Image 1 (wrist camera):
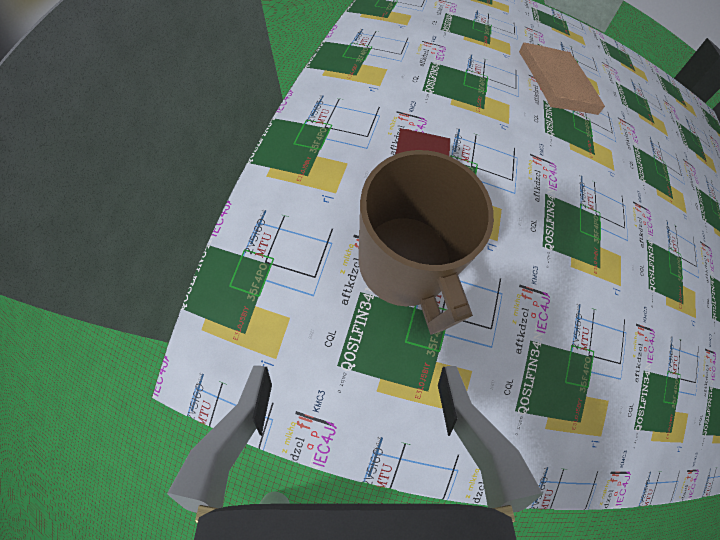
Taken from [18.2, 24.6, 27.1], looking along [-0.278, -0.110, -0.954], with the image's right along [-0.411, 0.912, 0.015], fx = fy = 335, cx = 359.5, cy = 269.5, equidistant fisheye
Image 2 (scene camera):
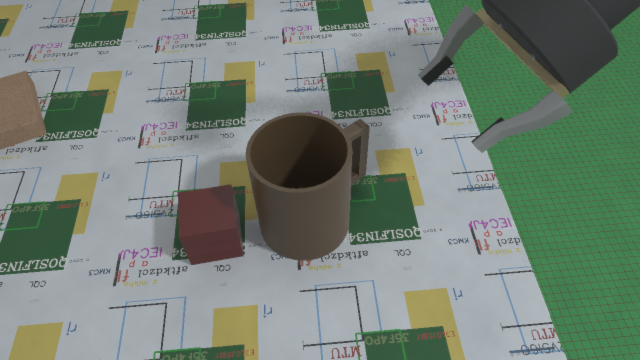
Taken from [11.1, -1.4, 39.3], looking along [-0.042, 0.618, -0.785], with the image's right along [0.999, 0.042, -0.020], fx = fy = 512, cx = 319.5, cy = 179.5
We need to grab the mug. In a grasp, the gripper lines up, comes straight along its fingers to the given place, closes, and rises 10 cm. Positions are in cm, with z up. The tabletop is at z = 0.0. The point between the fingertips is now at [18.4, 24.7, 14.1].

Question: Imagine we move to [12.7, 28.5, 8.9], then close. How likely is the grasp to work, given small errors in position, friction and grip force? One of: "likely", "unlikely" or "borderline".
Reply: borderline

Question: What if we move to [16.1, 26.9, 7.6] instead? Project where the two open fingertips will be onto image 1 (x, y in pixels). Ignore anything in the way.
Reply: [349, 355] and [460, 352]

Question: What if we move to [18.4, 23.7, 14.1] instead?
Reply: [249, 364] and [418, 367]

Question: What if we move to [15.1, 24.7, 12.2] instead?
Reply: [312, 309] and [455, 308]

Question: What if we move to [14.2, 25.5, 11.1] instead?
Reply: [337, 304] and [468, 303]

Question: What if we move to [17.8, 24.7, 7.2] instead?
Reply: [303, 364] and [415, 364]

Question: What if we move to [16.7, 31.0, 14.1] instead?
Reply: [436, 401] and [575, 385]

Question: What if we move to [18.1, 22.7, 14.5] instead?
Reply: [227, 345] and [397, 349]

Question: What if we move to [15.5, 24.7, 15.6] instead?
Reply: [296, 301] and [477, 301]
